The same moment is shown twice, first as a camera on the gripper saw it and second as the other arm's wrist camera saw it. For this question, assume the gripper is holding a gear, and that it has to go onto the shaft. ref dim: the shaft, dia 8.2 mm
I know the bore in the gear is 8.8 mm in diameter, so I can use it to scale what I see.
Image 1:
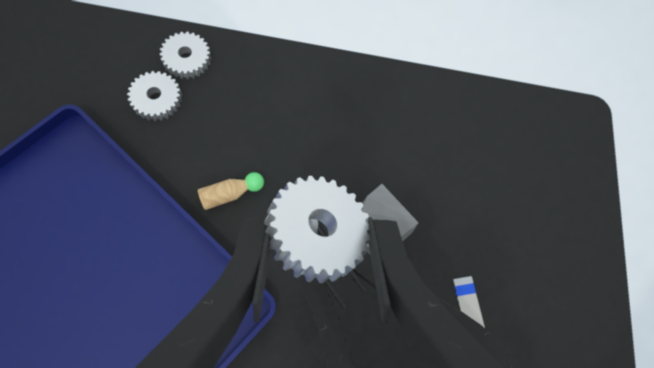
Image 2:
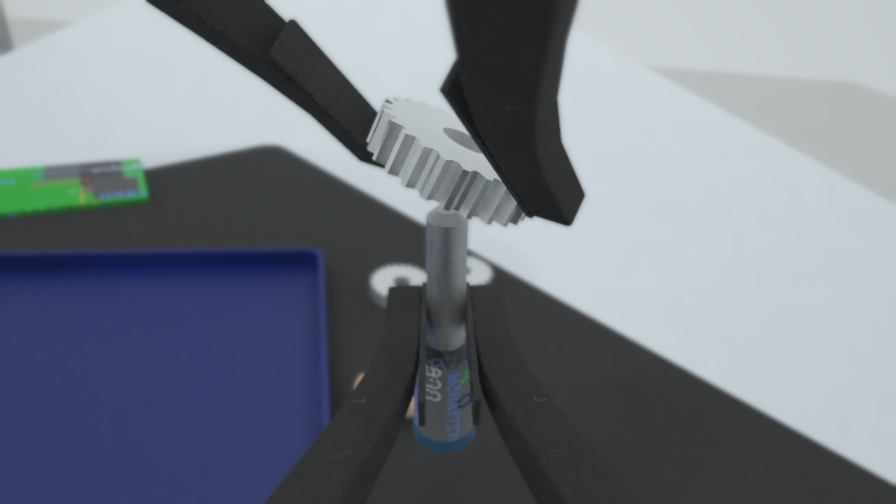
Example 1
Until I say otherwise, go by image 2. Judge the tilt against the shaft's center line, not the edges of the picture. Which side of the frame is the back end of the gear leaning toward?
Right
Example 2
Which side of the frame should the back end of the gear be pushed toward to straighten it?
Left
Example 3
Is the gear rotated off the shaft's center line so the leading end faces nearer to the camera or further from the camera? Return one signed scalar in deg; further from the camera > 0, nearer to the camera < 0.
-3
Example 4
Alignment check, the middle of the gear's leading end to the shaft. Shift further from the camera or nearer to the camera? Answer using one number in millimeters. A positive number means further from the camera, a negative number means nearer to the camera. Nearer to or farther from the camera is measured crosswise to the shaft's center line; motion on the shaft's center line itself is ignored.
5.0
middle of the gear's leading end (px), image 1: [314, 232]
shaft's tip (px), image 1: [305, 223]
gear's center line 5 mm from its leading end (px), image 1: [320, 225]
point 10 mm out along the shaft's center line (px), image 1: [304, 218]
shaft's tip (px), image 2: [447, 208]
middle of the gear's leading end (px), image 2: [448, 176]
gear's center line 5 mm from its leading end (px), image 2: [460, 151]
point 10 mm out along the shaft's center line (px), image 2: [448, 159]
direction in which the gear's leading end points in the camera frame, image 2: [-0.43, 0.80, 0.42]
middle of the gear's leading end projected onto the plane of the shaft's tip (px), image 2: [447, 220]
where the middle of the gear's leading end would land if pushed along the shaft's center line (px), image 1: [314, 236]
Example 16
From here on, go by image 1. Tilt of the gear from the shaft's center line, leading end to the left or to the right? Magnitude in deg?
left, 19°
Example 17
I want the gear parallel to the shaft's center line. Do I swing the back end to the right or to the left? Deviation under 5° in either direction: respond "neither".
left
